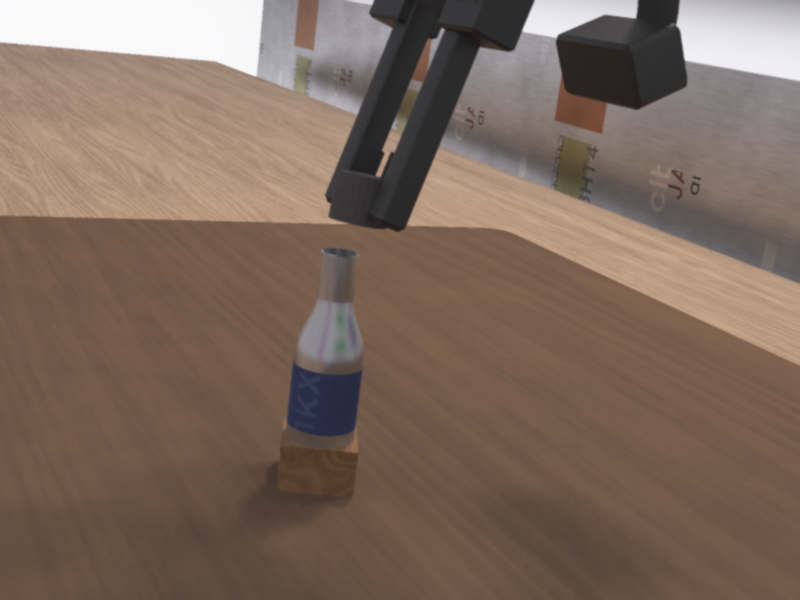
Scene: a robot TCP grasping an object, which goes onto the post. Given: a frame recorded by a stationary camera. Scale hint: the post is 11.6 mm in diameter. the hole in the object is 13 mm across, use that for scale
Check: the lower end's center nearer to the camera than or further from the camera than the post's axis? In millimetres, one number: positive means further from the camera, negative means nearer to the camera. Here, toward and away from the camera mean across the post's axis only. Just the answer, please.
-6.7
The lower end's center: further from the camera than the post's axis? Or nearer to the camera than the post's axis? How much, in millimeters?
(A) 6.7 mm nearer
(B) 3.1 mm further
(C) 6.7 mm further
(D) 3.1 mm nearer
A
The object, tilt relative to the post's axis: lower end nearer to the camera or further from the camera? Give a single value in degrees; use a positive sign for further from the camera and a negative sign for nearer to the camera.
-6
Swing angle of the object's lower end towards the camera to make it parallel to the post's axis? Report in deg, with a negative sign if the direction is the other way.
-6
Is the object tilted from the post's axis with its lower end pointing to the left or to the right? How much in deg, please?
5° left
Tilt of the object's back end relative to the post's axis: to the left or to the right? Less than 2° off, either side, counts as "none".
Right
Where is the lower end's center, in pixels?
(357, 222)
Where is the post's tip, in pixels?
(340, 252)
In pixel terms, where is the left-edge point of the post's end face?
(321, 249)
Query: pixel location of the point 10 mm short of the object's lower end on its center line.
(364, 189)
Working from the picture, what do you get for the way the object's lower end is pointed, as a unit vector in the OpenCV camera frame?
[-0.21, 0.97, 0.15]
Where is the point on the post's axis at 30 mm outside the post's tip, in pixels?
(351, 154)
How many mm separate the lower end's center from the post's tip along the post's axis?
11.0 mm
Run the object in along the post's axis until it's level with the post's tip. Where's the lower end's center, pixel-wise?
(353, 258)
